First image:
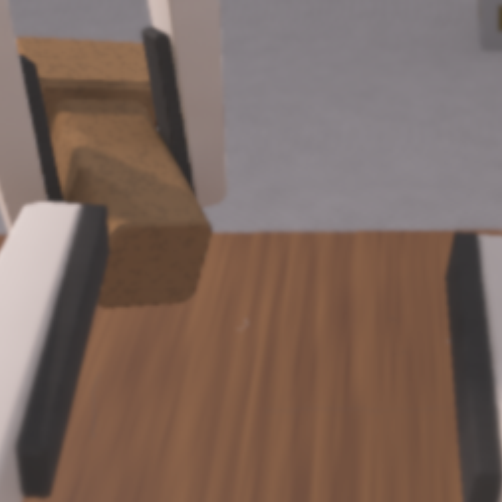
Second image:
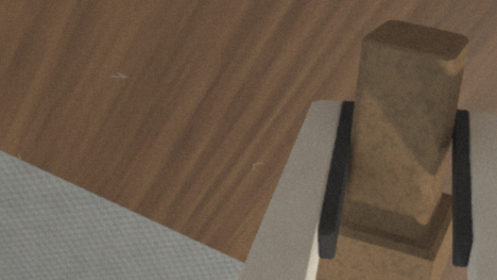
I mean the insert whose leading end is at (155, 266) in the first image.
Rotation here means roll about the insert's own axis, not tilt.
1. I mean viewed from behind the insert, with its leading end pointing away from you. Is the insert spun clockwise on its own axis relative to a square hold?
no
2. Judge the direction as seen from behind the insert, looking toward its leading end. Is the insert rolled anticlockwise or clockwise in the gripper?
anticlockwise
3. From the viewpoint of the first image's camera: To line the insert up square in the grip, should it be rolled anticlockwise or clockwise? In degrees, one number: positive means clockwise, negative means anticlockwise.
-15
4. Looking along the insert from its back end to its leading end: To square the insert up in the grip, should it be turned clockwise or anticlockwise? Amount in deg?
clockwise, 15 deg
